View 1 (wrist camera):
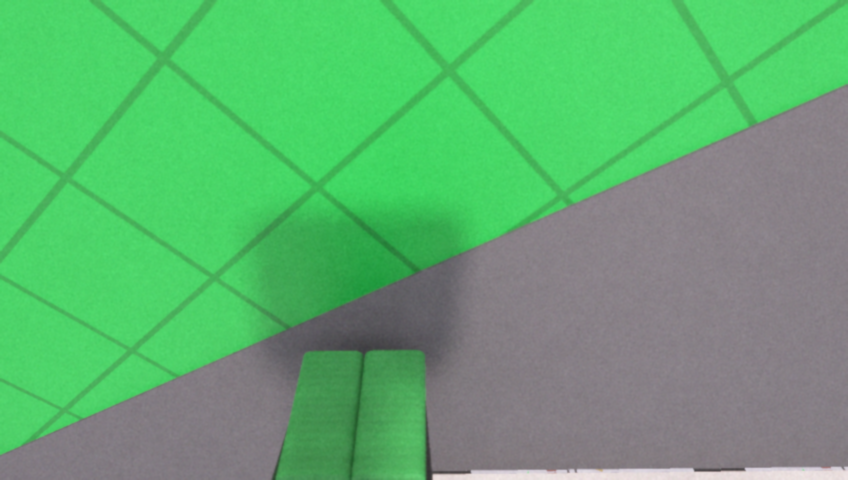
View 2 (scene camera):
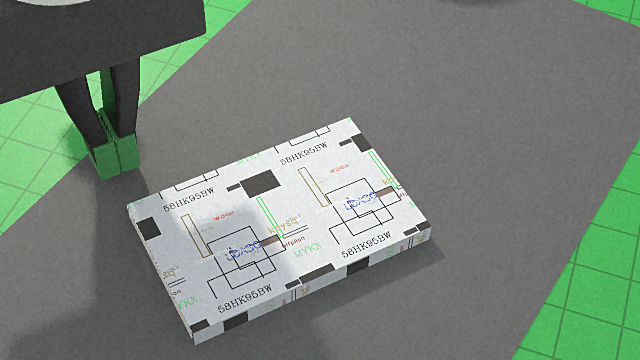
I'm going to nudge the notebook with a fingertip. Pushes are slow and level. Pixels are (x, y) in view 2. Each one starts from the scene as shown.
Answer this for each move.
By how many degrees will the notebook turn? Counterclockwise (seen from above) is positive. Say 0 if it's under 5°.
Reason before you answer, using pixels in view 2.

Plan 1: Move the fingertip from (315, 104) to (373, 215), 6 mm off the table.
Center of mass: (278, 222)
Looking along the push, its line passes 48 mm left of the center of mass.
Pushing on the left turns it clockwise.
Answer: -41

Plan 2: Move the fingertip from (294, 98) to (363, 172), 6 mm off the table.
Center of mass: (278, 222)
Looking along the push, its line passes 56 mm left of the center of mass.
Pushing on the left turns it clockwise.
Answer: -27
